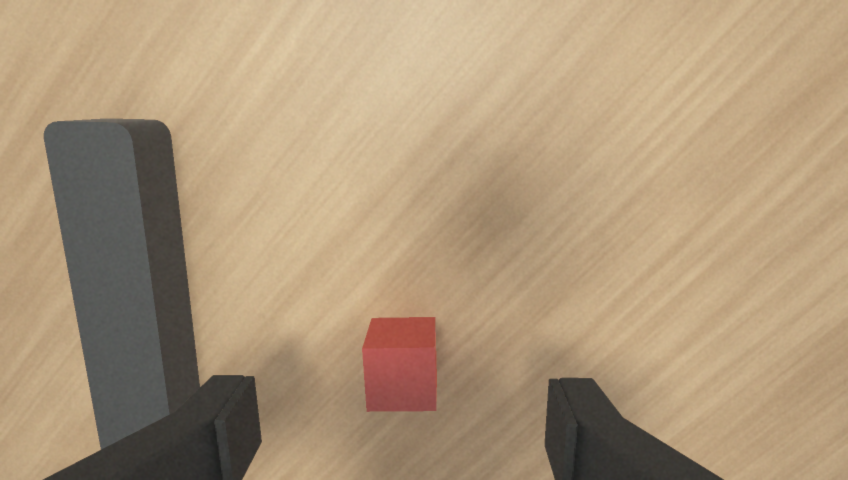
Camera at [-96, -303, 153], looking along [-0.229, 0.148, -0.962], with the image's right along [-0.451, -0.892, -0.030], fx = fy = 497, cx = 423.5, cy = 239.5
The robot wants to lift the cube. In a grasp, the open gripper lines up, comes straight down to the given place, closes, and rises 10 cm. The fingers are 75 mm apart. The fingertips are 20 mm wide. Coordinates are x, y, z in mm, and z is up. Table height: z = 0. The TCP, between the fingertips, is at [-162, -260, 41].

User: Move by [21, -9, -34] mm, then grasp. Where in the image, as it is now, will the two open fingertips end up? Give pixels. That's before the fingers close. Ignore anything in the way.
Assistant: [285, 282] and [523, 282]

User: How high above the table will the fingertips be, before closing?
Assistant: 6 mm

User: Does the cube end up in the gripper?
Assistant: No
